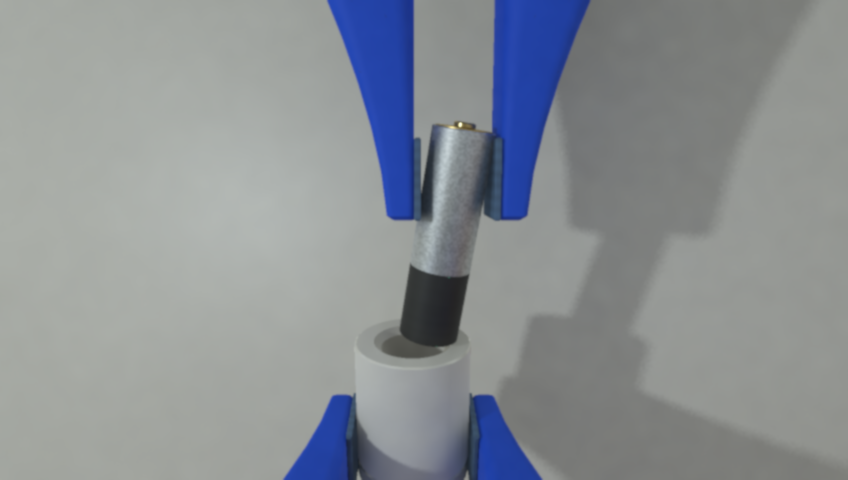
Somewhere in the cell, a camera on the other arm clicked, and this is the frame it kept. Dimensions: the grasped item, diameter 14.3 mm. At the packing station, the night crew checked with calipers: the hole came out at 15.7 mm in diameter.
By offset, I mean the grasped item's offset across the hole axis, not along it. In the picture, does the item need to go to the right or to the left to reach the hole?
It needs to go to the left.
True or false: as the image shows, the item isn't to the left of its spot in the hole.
True
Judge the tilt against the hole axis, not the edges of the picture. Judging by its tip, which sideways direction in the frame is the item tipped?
Left
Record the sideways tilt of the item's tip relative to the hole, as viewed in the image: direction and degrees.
Left, 8.8°
